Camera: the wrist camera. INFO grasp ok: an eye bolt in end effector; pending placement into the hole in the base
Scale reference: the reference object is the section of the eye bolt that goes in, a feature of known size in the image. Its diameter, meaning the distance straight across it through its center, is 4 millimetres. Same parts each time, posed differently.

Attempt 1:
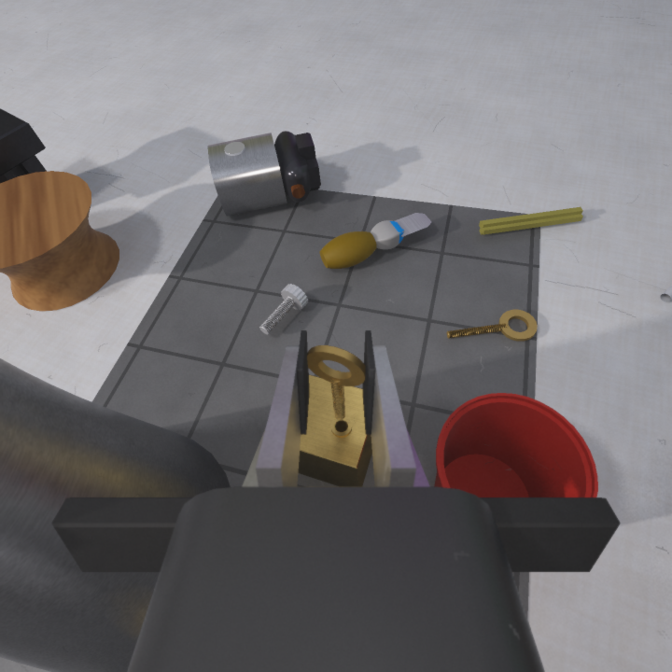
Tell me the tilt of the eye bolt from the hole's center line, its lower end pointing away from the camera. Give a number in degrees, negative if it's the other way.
0
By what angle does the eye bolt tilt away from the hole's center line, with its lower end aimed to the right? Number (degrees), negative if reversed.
-2
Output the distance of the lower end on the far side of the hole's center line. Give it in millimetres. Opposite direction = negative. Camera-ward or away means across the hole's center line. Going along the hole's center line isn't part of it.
1.3
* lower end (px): (339,415)
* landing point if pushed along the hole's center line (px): (341,422)

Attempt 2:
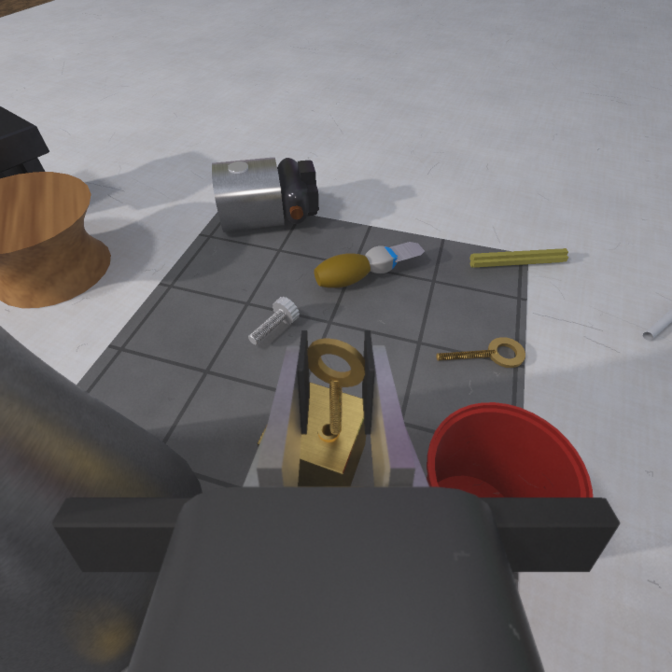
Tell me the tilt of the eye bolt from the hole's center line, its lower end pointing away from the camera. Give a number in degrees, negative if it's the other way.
-4
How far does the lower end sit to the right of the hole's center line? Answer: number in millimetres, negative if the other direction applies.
2.4
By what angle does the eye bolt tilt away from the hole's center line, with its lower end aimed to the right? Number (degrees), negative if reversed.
0
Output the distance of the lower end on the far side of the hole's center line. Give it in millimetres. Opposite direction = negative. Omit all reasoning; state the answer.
-1.4
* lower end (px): (335,429)
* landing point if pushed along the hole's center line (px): (335,433)

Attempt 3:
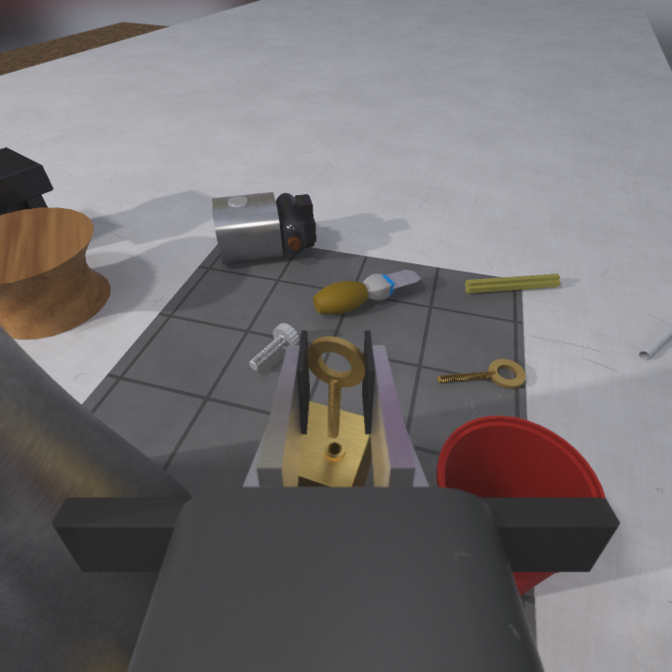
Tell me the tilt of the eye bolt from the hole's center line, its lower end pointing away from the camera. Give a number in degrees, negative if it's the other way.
-2
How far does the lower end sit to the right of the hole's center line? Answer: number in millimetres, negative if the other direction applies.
-0.6
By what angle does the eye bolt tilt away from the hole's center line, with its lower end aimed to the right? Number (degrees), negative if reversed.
-2
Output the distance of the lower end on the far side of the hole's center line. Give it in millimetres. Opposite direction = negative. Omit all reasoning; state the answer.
2.4
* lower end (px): (333,434)
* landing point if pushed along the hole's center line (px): (333,442)

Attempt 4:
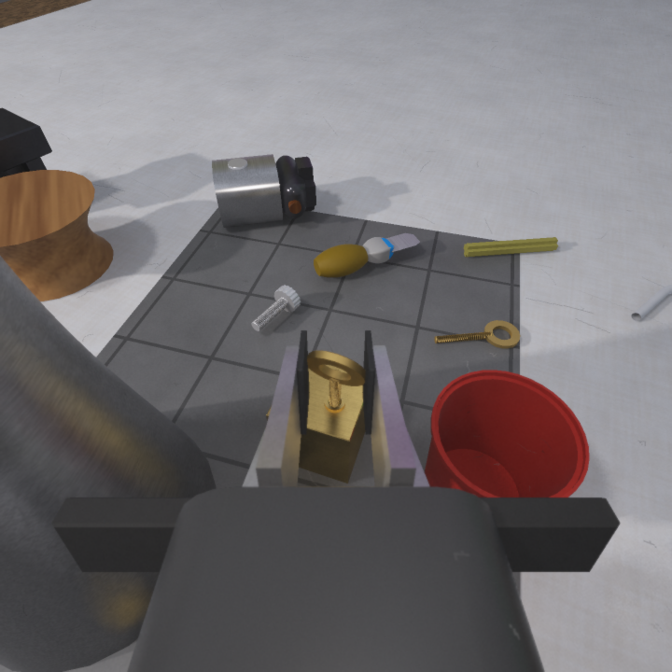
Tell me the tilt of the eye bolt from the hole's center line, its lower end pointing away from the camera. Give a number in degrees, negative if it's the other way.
17
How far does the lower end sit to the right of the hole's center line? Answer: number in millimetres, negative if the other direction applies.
-0.1
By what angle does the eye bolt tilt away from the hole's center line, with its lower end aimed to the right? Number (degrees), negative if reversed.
-1
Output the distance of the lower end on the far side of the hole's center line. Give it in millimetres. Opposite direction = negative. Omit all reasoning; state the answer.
-1.0
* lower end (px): (334,402)
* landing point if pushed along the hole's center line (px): (334,403)

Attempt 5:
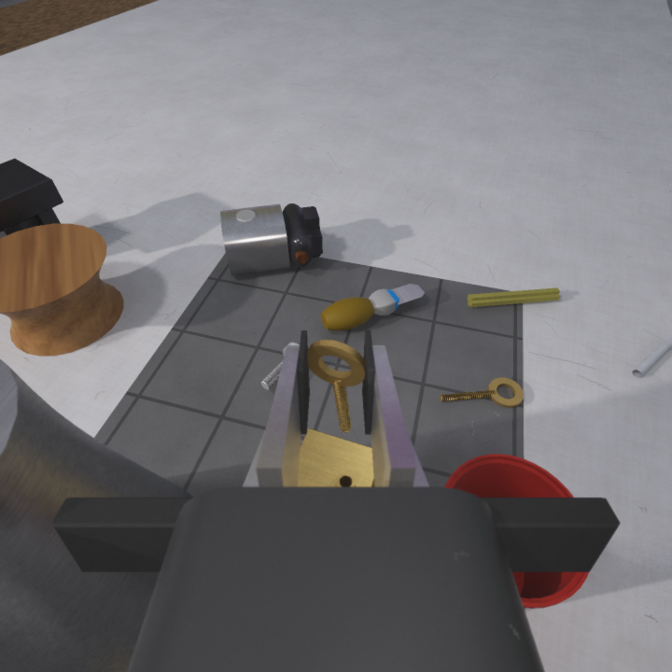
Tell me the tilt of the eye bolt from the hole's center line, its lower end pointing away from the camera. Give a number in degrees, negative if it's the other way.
-1
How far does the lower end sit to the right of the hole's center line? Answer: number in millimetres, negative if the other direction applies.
-0.8
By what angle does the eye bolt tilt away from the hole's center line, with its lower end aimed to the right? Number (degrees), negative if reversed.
5
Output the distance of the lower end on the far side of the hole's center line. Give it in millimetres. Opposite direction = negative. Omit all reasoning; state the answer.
8.4
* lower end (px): (345,427)
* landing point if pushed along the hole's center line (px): (344,460)

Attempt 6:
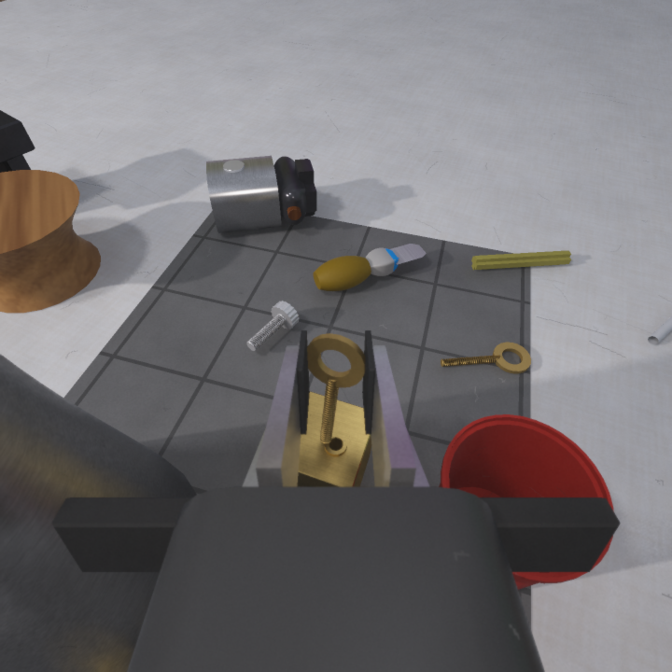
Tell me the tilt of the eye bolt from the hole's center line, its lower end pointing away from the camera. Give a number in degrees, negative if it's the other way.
-12
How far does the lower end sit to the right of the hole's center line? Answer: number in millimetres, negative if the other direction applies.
-3.4
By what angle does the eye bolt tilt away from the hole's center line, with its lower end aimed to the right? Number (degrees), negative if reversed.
-4
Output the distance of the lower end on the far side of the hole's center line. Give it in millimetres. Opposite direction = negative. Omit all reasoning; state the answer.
1.3
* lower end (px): (325,439)
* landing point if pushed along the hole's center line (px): (325,440)

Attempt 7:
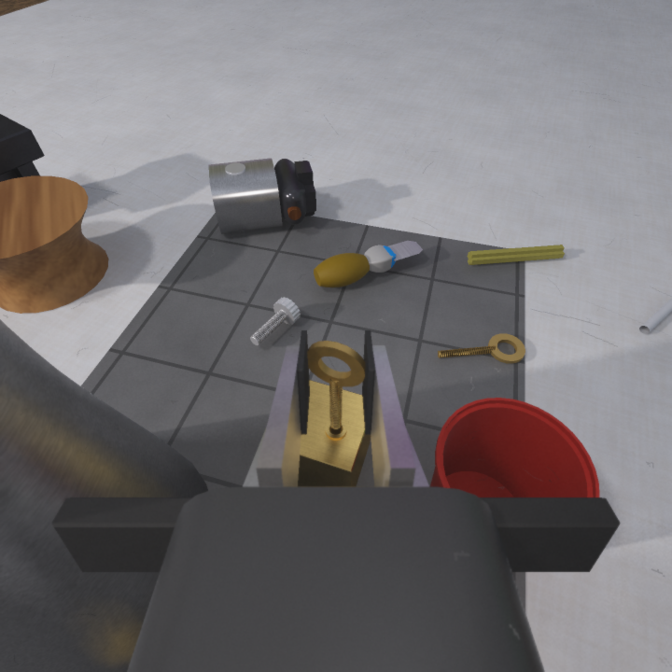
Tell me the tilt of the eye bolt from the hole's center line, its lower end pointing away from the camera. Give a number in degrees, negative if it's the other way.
0
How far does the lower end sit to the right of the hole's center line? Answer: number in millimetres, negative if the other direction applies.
0.0
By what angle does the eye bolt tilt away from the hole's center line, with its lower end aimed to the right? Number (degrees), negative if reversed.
0
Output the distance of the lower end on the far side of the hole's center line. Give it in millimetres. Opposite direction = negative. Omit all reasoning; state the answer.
0.0
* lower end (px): (335,424)
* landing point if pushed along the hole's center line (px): (335,428)

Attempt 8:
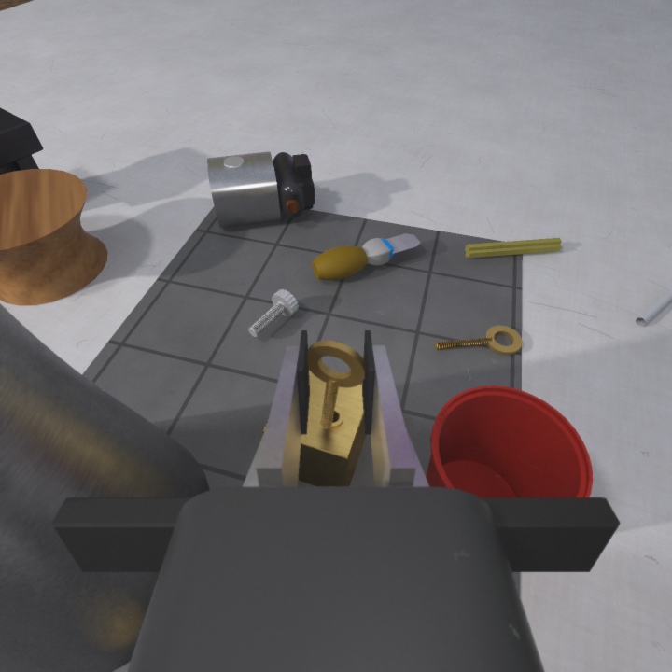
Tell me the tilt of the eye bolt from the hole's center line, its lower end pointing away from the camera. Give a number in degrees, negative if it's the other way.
0
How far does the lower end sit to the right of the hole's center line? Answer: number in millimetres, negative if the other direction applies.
-2.4
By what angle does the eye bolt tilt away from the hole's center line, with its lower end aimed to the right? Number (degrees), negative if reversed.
-6
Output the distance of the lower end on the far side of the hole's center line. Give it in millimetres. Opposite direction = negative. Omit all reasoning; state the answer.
-3.7
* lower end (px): (326,423)
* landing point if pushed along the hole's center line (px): (326,425)
